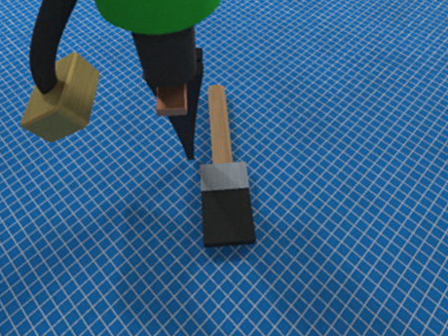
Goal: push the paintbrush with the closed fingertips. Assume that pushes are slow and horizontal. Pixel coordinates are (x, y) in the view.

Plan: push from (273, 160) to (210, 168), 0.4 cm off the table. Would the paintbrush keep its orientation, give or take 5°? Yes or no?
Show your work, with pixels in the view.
In the view, it goes mostly left.
The center of mass is at (223, 167).
The push's line passes through the center of mass.
Pushing left, through the center of mass, slides it with almost no turn.
Answer: Yes
